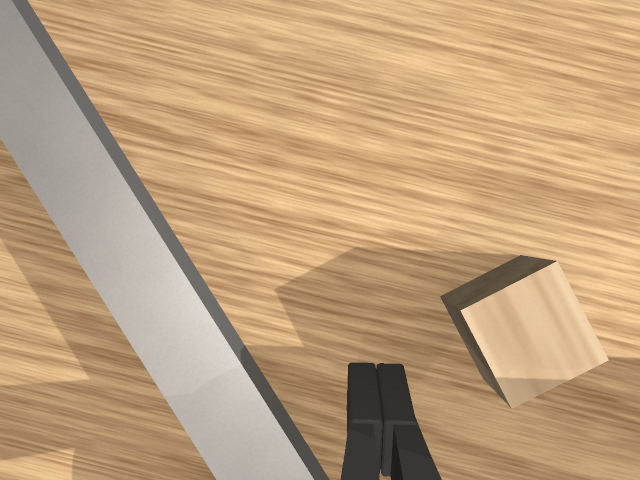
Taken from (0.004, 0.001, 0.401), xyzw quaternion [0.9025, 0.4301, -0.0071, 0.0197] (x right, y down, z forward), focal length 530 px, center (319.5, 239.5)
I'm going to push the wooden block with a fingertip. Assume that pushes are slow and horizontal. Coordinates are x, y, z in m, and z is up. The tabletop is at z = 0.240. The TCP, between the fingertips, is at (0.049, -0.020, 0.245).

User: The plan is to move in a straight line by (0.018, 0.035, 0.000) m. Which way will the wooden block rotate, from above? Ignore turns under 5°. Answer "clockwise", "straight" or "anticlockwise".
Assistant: anticlockwise

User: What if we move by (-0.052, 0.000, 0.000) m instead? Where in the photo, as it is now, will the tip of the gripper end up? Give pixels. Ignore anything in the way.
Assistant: (264, 251)
